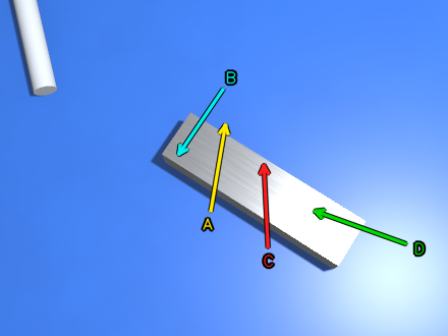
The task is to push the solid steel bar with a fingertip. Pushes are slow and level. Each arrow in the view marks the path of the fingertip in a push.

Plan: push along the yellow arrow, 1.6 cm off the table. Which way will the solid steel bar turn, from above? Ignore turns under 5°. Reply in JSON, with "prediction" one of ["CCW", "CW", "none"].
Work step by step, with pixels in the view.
The push goes from [210, 210] to [225, 125].
In the view, it goes mostly up.
The center of mass is at [262, 191].
The push's line passes left of the center of mass.
Pushing up, left of the center of mass, turns it clockwise.
Answer: {"prediction": "CW"}
